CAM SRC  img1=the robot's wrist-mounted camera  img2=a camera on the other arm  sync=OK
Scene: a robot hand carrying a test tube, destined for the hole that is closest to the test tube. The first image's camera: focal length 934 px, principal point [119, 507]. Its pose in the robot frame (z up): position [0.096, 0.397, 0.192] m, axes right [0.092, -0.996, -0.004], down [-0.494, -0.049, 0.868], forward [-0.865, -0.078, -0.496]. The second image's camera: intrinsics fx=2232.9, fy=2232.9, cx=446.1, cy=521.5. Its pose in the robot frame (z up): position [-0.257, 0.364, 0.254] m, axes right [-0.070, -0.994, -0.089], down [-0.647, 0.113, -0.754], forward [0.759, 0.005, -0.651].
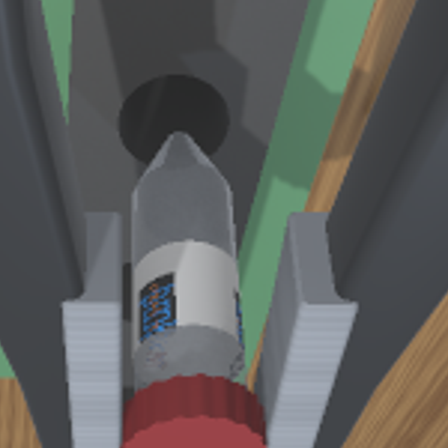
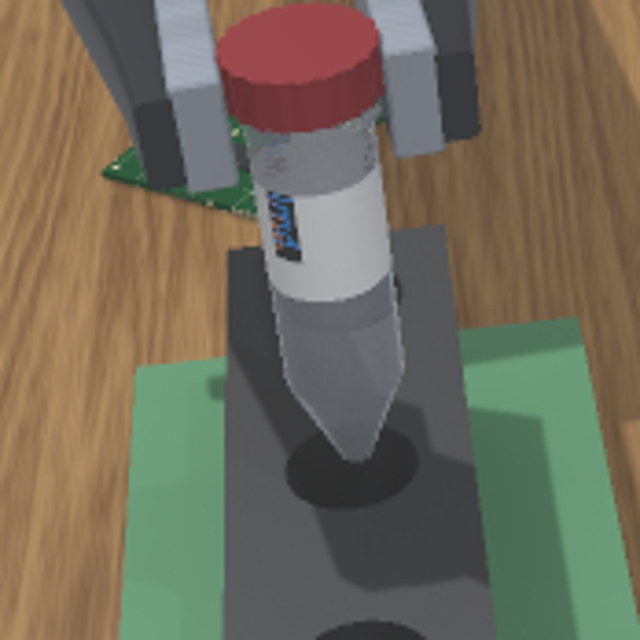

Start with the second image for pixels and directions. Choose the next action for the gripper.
Shift the test tube 1.1 mm farther from the camera. Then guide it straight in.
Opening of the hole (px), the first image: [173, 124]
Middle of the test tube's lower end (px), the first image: [178, 141]
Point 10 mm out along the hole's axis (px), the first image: [175, 164]
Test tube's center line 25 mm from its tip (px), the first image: [183, 247]
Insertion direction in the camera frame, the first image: [0.00, -0.87, 0.50]
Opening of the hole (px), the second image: [352, 465]
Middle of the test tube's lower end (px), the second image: [356, 453]
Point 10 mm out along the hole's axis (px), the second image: [343, 410]
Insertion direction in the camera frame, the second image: [0.09, 0.75, 0.65]
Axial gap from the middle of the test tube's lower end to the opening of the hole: 3.0 mm
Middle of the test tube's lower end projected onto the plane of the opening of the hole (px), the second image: [359, 469]
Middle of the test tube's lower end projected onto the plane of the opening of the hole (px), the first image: [178, 130]

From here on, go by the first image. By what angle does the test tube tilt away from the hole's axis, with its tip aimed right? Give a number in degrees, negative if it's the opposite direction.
0
